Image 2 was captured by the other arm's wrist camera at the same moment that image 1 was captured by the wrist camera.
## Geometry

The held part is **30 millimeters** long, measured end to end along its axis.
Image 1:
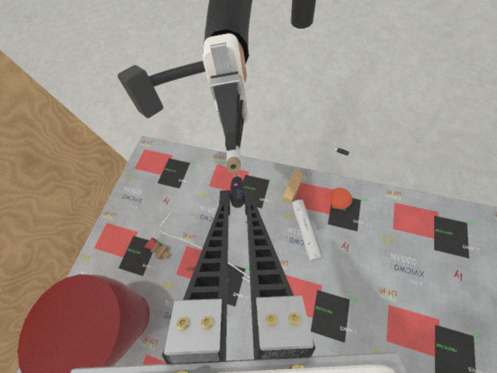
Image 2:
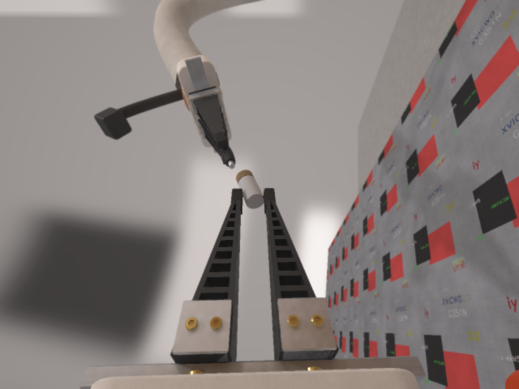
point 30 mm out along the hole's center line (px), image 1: (233, 189)
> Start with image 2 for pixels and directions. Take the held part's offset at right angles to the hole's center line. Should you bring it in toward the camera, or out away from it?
In toward the camera
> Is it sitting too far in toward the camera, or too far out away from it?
Too far out away from it
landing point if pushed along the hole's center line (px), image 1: (236, 161)
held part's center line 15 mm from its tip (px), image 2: (228, 156)
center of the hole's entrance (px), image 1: (233, 166)
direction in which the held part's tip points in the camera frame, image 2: [0.30, 0.61, -0.73]
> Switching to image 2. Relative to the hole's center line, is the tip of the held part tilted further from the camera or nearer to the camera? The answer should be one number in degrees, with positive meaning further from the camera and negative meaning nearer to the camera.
0
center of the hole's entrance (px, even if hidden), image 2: (244, 177)
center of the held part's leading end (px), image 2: (232, 166)
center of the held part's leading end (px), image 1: (237, 176)
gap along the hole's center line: 21 mm
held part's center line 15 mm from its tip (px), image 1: (237, 189)
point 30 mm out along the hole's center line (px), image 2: (234, 155)
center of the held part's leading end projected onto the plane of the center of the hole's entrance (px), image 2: (238, 182)
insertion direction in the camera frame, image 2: [0.30, 0.61, -0.73]
